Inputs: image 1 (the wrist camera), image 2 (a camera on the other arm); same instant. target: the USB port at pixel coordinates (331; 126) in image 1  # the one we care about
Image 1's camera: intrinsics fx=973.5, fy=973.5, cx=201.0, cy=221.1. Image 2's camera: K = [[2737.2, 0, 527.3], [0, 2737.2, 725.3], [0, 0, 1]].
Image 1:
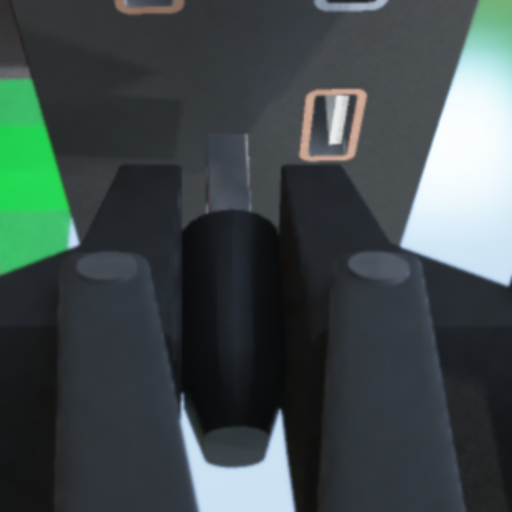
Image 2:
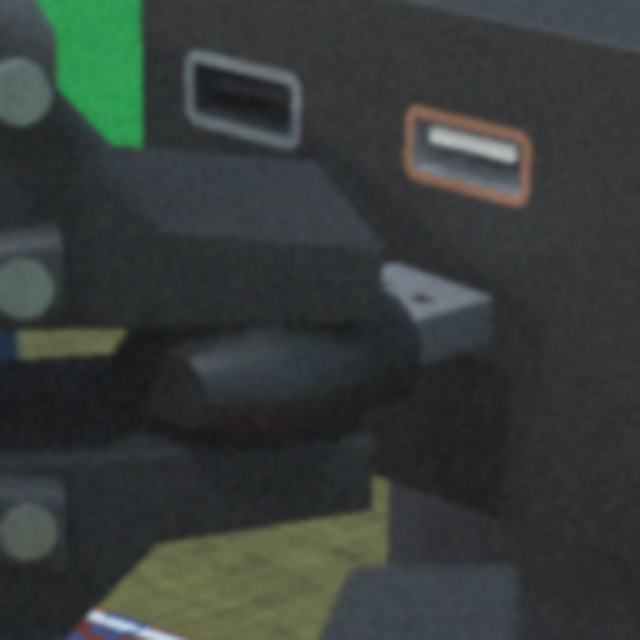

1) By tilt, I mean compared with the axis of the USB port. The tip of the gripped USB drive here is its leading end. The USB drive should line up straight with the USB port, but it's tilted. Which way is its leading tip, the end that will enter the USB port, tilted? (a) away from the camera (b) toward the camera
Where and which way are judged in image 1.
a

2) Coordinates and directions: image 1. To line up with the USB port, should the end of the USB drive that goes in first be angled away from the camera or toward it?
toward

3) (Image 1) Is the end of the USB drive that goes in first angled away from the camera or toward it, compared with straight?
away

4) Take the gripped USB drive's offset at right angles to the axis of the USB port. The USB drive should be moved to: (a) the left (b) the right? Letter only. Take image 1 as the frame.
b

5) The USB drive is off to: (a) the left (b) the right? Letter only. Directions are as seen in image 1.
a
